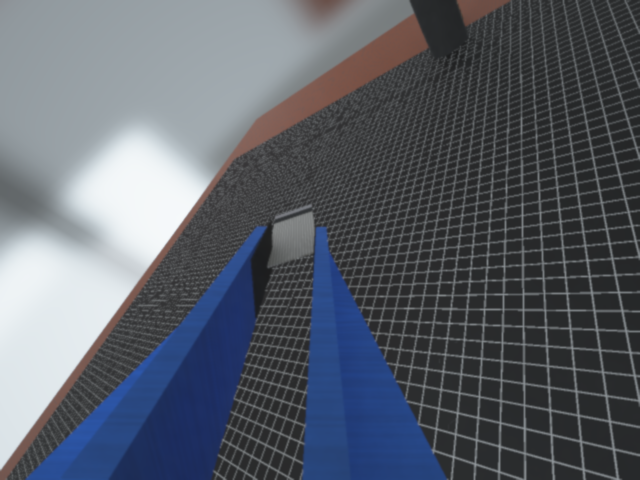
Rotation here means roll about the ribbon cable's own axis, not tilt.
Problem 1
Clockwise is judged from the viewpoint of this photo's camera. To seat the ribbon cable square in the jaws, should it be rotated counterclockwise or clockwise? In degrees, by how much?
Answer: Clockwise, 19°

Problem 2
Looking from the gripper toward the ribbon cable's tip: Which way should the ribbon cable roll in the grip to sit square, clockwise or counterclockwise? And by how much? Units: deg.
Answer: Clockwise, 19°

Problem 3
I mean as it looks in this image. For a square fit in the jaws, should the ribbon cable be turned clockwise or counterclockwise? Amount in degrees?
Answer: Clockwise, 19°

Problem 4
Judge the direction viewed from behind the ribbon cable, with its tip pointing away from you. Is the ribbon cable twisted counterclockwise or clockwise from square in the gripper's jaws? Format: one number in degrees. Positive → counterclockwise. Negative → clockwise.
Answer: 19
